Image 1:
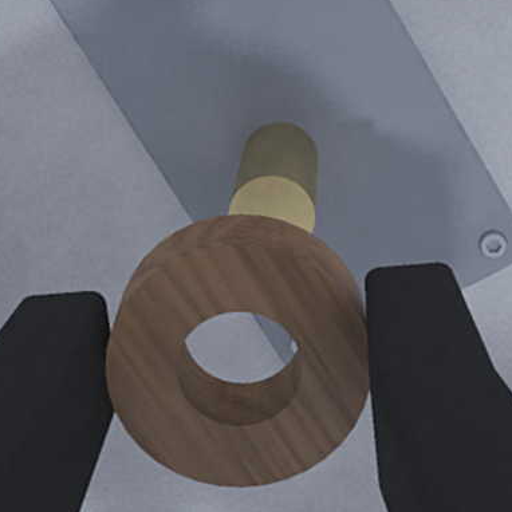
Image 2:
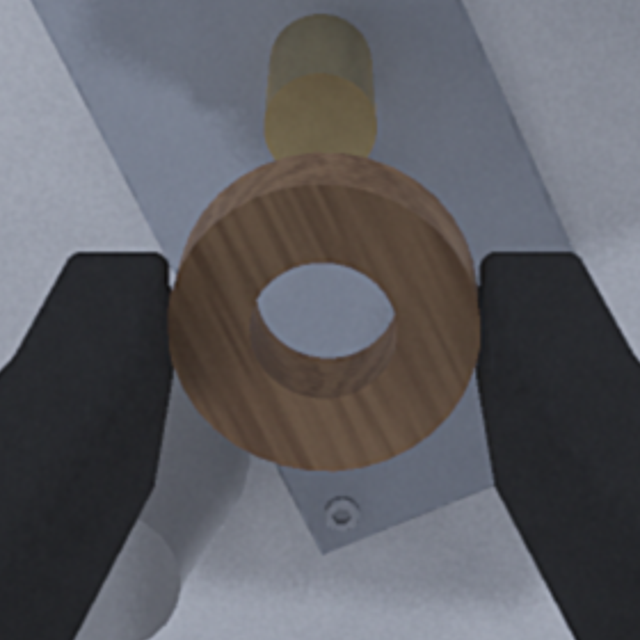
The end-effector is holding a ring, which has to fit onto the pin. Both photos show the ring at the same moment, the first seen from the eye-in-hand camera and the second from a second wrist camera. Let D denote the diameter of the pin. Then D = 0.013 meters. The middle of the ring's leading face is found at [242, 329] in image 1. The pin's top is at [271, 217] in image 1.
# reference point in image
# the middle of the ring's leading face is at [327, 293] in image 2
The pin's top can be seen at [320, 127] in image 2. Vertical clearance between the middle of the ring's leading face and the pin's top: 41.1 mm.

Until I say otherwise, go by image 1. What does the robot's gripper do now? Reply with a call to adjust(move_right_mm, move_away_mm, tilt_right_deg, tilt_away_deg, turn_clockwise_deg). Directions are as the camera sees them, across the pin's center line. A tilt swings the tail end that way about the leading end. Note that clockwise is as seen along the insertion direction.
adjust(1.5, 2.8, -2, 1, 0)

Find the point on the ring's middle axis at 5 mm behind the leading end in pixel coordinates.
[240, 351]

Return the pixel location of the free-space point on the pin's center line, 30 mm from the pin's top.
[258, 309]

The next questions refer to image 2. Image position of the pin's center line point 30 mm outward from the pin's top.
[319, 221]

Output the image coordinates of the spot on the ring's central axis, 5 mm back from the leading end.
[325, 314]

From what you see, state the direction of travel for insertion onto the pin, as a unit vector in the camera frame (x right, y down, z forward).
[0.00, -0.35, 0.94]

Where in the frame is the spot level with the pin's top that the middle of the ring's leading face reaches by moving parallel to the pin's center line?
[326, 153]

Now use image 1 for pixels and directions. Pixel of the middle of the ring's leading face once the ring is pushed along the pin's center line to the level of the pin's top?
[264, 197]

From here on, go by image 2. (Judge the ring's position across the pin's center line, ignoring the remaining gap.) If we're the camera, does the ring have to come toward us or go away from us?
toward us
